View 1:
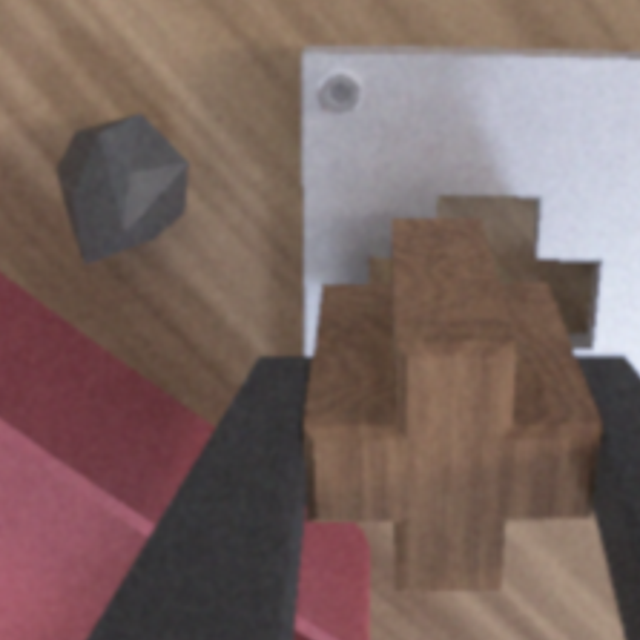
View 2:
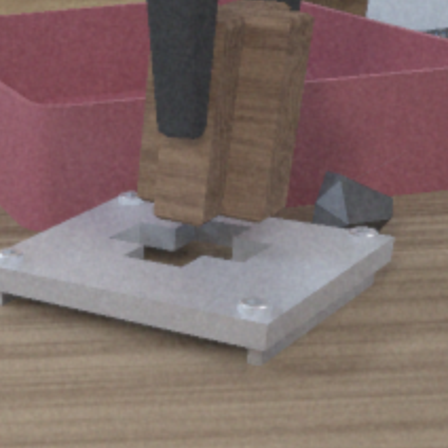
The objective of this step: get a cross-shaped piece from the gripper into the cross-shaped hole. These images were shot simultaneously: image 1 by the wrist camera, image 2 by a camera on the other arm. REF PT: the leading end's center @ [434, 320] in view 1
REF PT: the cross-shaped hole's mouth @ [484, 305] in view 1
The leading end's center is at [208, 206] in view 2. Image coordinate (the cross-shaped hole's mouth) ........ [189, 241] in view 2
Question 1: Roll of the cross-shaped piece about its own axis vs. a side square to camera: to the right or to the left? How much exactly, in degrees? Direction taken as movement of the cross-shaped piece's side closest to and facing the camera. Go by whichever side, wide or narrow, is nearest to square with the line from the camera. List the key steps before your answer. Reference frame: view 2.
Across its leading end, its midline runs from [153, 195] to [268, 217]
Square to the camera, that would run from [145, 203] to [274, 209]
So it's rolled about 25° to the left
So: left, 25°
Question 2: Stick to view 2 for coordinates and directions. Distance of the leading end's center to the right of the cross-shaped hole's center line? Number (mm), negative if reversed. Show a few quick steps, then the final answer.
Leading end at [208, 206], cross-shaped hole at [189, 241]
Gap along the axis ≈ 6.6 mm
Pushed straight in, it lands at [206, 232]
Its miss has a component of 16.9 px to the right
Scale that way ≈ 4.21 px/mm
Offset = 16.9 / 4.21 = 4.0 mm
So: 4.0
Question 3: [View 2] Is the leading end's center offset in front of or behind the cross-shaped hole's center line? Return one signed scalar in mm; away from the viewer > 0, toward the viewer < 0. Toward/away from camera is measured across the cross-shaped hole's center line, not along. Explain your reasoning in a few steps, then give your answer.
View 2: leading end at [208, 206], cross-shaped hole at [189, 241]
View 1: leading end at [434, 320], cross-shaped hole at [484, 305]
Let g be the gap along the axis, d the offset away from view 2's camera, and s the offset to the right in view 2
s ≈ 4.0 mm
In view 2 it looks 8.5 mm out along the axis: 0.95 g + 0.31 d = 8.5
In view 1 it looks -7.8 mm across the axis (right is positive): -0.97 d - 0.23 s = -7.8
Solving: g = 6.6 mm, d = 7.1 mm
So: 7.1
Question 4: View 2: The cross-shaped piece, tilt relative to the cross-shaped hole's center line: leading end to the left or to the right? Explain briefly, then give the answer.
Leading end at [208, 206]
30 mm back along its center line: [224, 80]
If it were straight, that would be at [220, 80]
The difference has a component of 4.4 px to the right
At about 4.46 px/mm, that's 4.4 / 4.46 = 1.0 mm
Its rear end leans asin(1.0 / 30) = 2° that way, so its leading end points to the left
So: left
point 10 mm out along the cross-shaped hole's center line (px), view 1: [490, 333]
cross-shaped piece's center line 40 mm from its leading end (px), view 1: [450, 456]
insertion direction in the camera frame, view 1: [0.00, -0.34, 0.94]
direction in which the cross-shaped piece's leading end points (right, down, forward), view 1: [-0.01, -0.30, 0.95]
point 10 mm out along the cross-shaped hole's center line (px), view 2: [192, 200]
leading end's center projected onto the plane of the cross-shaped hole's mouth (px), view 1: [432, 302]
